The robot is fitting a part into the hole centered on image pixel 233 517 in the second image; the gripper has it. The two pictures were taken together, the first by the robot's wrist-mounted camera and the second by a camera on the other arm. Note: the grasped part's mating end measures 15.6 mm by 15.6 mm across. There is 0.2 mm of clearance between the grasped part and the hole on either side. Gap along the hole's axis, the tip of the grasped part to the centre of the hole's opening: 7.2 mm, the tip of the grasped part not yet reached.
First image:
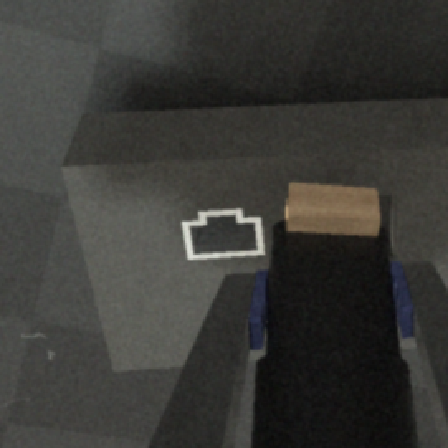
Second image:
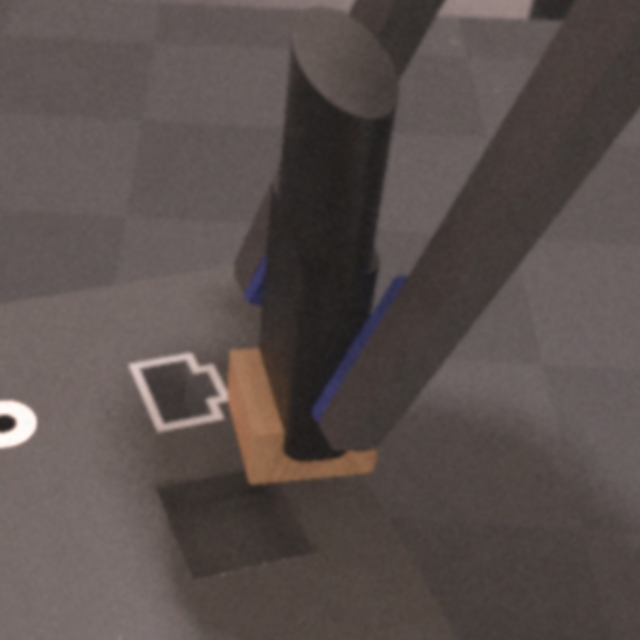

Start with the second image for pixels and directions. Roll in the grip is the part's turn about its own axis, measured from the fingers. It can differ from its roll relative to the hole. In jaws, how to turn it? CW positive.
-9°
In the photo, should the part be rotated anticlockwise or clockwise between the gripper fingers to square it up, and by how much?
It should be rotated 9° anticlockwise between the fingers.
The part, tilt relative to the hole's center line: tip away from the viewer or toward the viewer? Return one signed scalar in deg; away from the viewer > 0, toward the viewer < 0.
0
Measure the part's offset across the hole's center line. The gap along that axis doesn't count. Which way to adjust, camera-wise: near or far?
Near.
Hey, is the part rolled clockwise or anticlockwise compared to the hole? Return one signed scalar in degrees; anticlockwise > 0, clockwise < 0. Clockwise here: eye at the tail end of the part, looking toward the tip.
-9
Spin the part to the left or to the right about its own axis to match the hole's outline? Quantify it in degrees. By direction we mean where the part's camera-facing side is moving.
9° right
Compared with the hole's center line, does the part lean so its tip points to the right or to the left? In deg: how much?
1° right
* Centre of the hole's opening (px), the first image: [353, 230]
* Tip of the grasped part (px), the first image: [327, 217]
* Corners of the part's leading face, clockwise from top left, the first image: [291, 182], [374, 188], [361, 249], [282, 244]
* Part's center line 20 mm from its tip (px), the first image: [331, 299]
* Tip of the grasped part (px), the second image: [297, 436]
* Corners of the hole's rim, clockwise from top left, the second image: [155, 485], [269, 461], [315, 550], [193, 577]
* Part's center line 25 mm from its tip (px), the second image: [316, 280]
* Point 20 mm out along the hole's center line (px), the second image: [244, 403]
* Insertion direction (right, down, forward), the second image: [-0.01, 0.70, 0.71]
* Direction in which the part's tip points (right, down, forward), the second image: [0.01, 0.70, 0.71]
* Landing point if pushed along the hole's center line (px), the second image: [291, 475]
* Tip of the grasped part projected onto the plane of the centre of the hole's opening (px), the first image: [326, 192]
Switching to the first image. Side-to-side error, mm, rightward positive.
-4.6 mm
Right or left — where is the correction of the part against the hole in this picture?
Right
